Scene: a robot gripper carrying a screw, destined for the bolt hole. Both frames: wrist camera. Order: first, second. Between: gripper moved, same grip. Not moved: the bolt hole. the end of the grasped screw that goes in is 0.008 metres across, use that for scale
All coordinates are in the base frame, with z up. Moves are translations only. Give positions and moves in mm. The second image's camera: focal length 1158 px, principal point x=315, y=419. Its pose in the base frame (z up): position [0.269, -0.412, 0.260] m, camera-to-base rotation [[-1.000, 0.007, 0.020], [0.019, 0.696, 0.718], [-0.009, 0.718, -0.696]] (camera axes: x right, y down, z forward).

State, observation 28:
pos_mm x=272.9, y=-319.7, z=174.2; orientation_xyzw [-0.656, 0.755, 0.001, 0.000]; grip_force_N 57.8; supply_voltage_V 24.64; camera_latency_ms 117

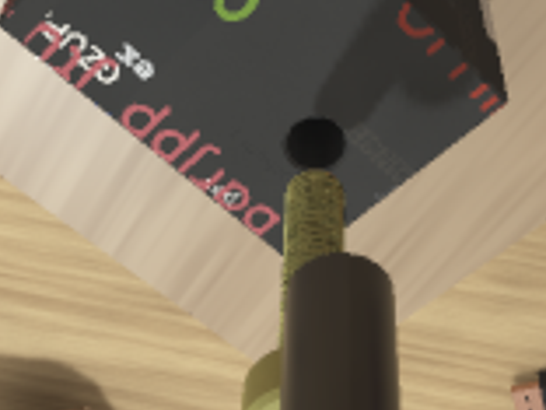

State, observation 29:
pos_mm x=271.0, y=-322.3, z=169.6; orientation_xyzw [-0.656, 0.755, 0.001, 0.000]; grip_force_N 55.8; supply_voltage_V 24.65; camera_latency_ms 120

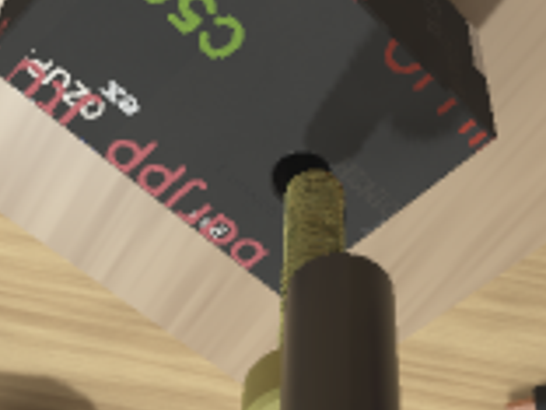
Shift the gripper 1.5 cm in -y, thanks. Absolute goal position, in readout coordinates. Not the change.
x=271.0, y=-337.3, z=169.6
